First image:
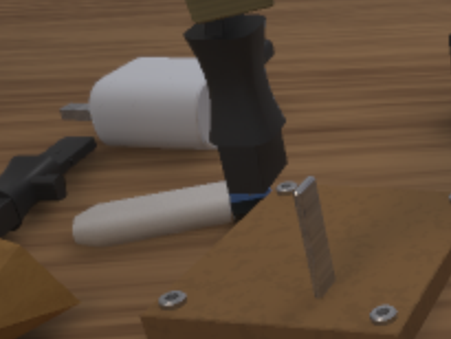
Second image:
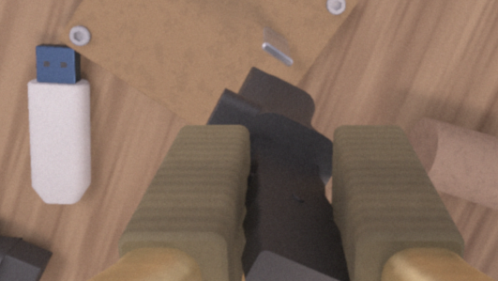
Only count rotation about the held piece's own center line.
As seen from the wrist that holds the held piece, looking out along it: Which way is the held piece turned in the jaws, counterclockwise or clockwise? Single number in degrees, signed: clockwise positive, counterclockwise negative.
28.6
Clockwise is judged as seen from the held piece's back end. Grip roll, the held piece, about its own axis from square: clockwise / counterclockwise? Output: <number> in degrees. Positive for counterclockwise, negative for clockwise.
-28.6
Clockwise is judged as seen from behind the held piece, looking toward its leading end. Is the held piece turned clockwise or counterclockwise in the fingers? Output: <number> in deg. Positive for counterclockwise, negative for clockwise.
-28.6
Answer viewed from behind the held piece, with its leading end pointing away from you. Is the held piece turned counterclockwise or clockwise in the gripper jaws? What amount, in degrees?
Clockwise, 28.6°
